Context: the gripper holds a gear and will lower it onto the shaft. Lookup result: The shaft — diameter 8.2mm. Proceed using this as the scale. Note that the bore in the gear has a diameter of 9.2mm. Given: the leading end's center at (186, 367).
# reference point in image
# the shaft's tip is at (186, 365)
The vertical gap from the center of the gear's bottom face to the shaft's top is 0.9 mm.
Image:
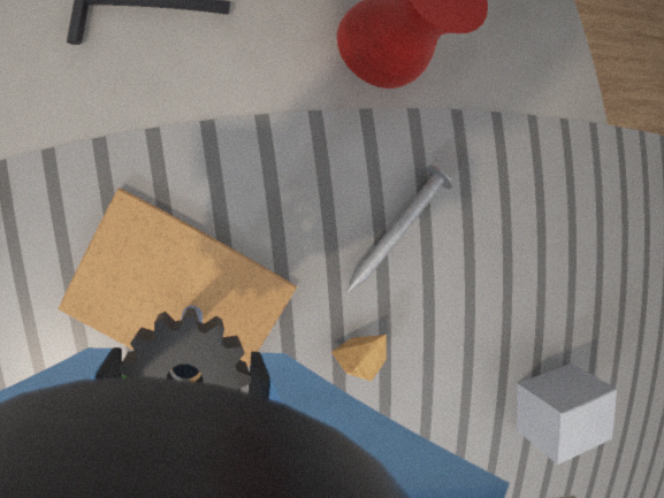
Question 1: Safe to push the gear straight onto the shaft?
No. Swing the gear's tail end 3 degrees farther from the camera, pivoting on its leading end. Then guide it straight on.
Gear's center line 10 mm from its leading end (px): (184, 378)
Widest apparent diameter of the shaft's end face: 30 px
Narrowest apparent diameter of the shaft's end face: 28 px
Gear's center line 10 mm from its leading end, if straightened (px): (184, 379)
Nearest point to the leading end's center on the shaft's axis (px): (186, 366)
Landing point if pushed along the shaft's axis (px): (186, 366)
